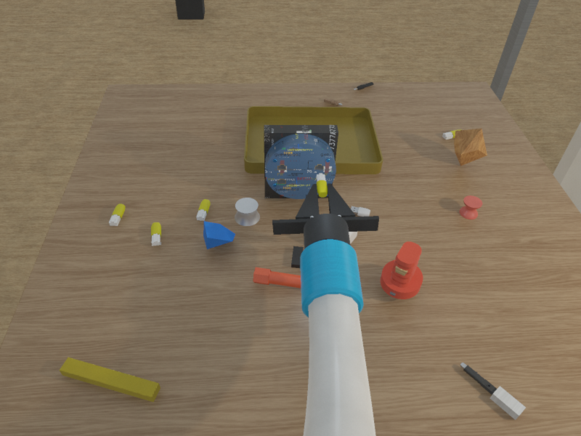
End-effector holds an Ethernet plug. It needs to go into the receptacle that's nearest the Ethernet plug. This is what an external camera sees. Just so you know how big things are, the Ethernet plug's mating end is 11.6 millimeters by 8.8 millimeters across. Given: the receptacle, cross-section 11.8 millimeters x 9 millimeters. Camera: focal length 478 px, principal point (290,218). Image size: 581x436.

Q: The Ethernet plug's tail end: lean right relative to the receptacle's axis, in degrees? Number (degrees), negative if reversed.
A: 0
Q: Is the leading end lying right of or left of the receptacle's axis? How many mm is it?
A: 0.0 mm
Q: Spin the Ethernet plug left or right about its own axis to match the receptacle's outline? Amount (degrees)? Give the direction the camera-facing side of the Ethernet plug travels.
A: Can't tell exactly from this view: probably between 24° left and 14° right. A closer look or another angle would help.
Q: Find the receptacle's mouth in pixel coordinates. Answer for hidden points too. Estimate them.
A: (319,167)
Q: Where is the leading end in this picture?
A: (320,176)
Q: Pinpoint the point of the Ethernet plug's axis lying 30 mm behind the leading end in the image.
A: (322,190)
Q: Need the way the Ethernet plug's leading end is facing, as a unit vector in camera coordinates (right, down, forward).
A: [-0.04, -0.70, 0.71]
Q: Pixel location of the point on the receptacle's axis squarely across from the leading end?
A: (320,176)
